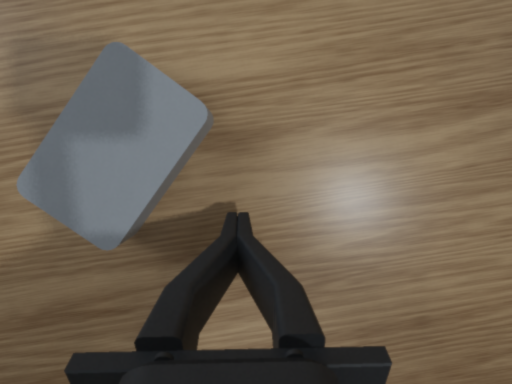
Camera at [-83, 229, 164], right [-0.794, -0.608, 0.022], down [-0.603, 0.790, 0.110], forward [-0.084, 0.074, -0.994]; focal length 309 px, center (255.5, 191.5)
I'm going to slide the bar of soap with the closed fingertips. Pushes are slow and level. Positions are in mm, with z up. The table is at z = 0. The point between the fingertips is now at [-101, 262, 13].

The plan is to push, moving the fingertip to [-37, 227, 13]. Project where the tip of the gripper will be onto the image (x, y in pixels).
[174, 94]

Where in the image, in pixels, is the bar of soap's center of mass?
[122, 150]

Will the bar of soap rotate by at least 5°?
Yes

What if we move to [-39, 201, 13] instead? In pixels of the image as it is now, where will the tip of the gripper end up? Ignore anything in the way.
[210, 51]
